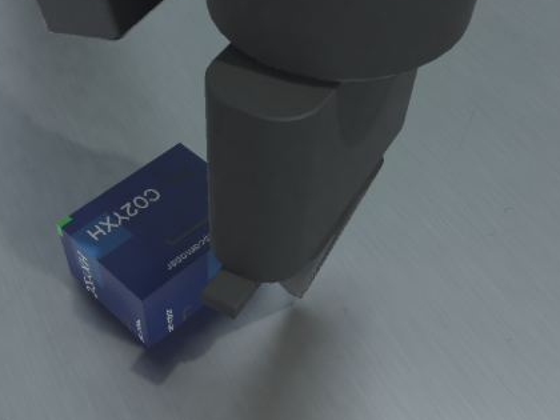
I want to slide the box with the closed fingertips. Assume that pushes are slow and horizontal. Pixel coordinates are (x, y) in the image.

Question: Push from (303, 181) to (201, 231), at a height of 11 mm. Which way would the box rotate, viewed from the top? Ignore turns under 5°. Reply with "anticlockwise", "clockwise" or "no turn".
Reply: no turn
